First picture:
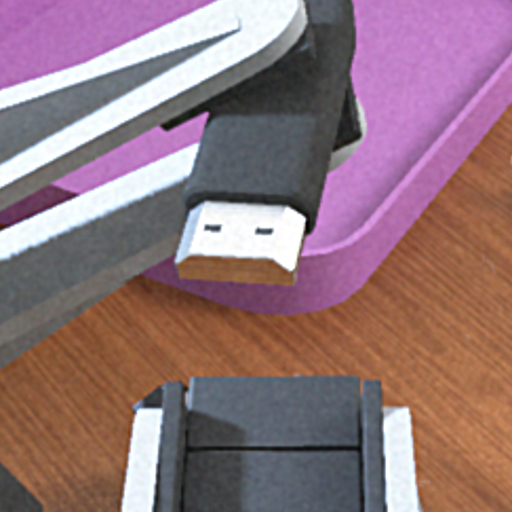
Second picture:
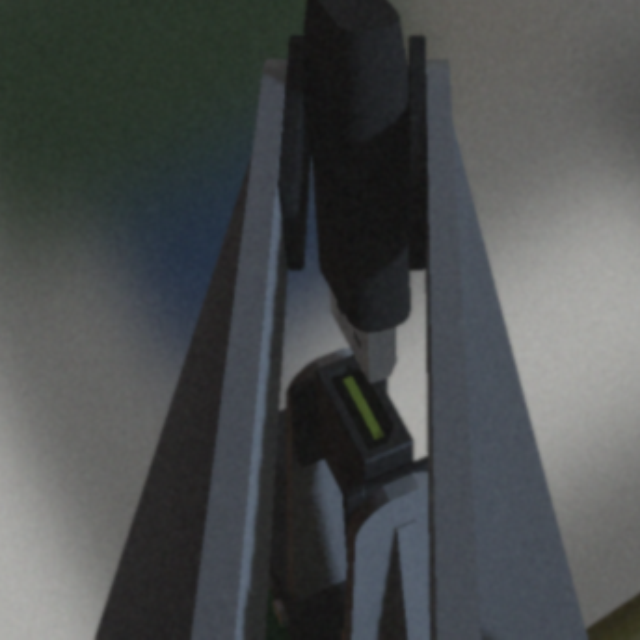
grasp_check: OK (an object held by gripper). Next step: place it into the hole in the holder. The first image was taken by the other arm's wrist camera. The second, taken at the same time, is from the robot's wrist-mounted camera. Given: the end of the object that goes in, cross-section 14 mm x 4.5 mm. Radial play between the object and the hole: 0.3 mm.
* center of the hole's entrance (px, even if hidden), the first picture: (275, 400)
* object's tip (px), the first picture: (233, 269)
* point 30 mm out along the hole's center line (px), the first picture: (279, 216)
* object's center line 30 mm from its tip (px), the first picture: (278, 103)
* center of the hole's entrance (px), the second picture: (363, 404)
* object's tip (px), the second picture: (366, 343)
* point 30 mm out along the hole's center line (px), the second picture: (357, 272)
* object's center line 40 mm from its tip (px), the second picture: (355, 81)
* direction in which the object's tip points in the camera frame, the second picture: [0.02, 0.82, 0.57]
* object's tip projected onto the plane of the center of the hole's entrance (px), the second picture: (369, 436)
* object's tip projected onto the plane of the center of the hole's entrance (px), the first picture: (226, 410)

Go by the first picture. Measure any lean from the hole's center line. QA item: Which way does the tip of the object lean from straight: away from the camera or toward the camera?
The tip leans 4.5° away from the camera.

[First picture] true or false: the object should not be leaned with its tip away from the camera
true

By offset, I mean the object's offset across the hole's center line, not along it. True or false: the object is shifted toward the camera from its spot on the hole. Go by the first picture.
False

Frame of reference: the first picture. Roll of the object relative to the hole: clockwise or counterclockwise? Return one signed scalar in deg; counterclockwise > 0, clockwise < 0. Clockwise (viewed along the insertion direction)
-3.0

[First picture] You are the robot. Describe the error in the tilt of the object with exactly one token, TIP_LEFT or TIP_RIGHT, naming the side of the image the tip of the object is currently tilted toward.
TIP_LEFT

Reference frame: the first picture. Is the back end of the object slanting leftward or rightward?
It slants rightward.

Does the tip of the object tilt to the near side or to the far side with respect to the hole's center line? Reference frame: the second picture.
near side
